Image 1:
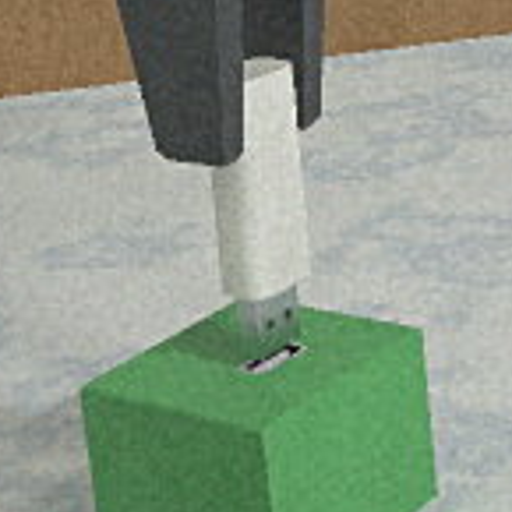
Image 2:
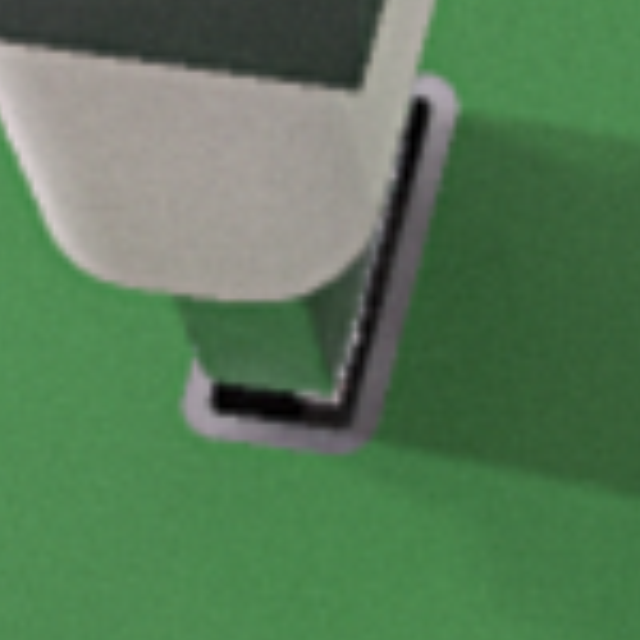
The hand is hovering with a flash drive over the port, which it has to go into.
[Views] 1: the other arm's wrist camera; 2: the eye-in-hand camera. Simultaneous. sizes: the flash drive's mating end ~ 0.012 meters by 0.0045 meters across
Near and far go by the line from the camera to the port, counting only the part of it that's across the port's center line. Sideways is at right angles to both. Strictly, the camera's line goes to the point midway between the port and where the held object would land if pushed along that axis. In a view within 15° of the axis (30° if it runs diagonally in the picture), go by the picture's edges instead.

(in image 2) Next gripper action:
It's lined up and straight, so push it straight in.
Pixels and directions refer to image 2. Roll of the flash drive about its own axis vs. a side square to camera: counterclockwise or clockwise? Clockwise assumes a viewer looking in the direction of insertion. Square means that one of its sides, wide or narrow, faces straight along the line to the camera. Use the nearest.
clockwise
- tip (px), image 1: (272, 346)
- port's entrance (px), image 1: (273, 358)
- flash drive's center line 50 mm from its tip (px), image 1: (247, 78)
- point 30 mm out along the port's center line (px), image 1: (255, 200)
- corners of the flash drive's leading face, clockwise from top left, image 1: (241, 356), (282, 332), (302, 336), (261, 361)
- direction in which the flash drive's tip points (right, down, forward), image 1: [0.08, 0.97, 0.23]
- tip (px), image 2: (313, 224)
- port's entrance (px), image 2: (322, 253)
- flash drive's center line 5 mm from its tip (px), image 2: (290, 157)
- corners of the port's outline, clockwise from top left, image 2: (295, 78), (435, 98), (350, 434), (205, 413)
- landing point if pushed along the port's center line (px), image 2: (322, 253)
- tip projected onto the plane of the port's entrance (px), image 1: (273, 358)
